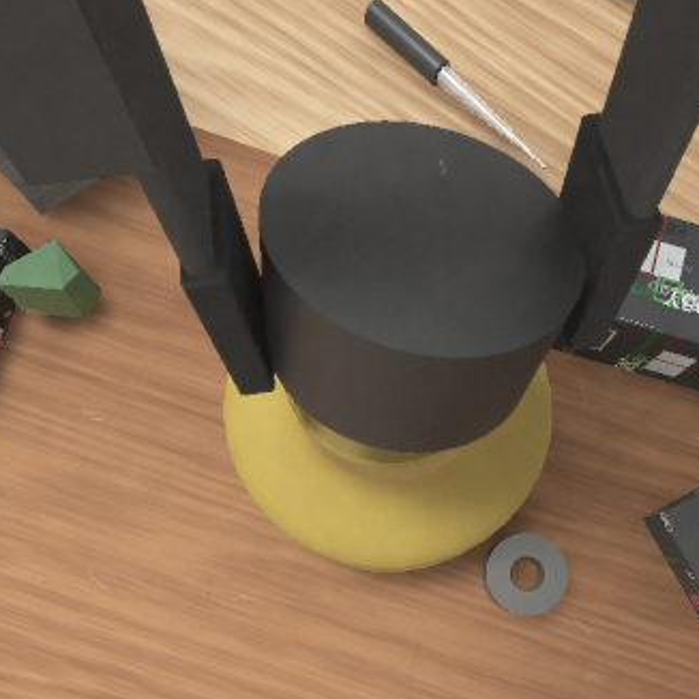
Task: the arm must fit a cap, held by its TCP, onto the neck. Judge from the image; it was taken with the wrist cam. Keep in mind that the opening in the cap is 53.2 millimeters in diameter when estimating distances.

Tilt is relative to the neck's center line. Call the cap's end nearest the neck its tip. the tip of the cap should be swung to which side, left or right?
right
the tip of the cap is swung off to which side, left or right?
left
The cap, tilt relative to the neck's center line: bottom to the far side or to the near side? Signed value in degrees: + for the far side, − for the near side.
-18.7
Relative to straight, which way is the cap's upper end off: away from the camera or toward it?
Its upper end is off away from the camera.
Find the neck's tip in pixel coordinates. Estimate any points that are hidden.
[390, 359]
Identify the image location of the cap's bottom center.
[402, 338]
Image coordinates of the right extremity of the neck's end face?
[495, 364]
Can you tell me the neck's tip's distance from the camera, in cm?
14.4 cm
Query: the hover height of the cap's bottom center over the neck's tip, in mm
14 mm
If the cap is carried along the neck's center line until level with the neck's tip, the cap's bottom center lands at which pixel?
[400, 362]
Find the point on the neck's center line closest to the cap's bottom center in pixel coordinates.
[391, 335]
